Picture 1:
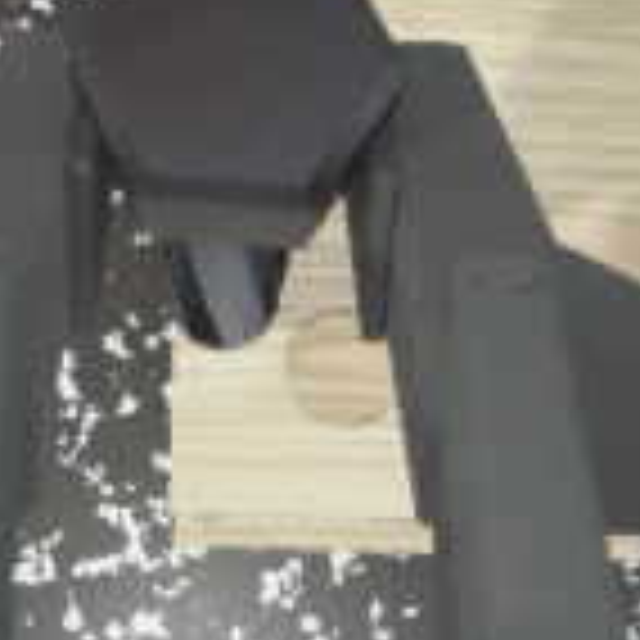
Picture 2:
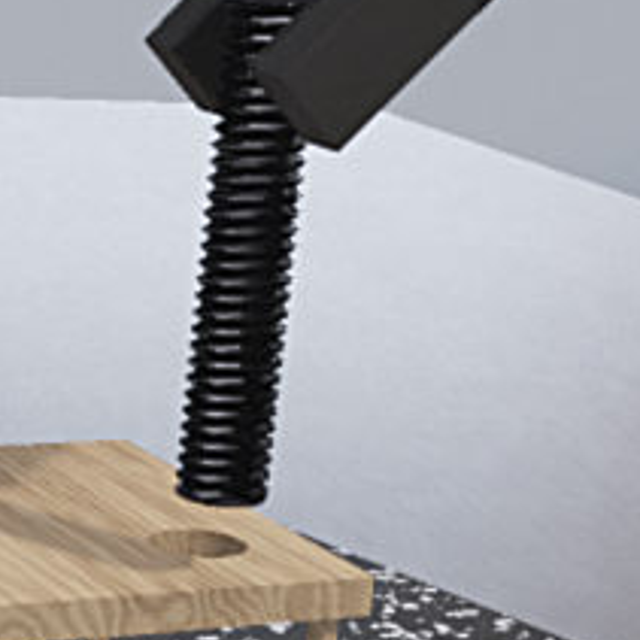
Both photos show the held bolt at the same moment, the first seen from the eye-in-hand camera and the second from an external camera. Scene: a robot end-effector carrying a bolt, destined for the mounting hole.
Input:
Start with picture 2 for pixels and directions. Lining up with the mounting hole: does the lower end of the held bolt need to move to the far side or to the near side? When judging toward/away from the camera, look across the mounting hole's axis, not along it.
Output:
Far side
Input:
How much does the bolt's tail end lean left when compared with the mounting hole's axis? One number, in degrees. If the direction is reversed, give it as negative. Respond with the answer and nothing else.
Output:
-1
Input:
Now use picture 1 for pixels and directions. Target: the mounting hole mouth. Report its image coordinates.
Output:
(343, 367)
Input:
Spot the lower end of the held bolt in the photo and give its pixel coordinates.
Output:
(222, 295)
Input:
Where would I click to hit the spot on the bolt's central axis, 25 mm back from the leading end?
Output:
(225, 252)
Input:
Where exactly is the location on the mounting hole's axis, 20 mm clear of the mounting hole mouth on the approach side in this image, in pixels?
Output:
(356, 339)
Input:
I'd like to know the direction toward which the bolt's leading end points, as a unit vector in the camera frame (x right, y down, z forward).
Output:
[0.02, 0.35, 0.94]
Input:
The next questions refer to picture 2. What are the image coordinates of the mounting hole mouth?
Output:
(198, 543)
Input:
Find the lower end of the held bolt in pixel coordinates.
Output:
(220, 496)
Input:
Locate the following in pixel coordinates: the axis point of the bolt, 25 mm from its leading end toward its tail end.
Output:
(236, 347)
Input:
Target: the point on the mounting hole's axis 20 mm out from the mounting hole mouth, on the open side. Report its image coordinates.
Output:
(208, 430)
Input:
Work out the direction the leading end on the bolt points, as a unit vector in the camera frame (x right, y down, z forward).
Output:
[-0.09, 0.95, 0.29]
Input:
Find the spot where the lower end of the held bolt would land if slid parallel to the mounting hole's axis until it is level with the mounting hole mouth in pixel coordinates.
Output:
(212, 575)
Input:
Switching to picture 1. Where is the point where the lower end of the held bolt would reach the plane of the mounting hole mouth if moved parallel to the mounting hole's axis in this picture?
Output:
(221, 316)
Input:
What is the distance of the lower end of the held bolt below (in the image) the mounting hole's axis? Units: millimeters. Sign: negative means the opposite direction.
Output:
-7.4
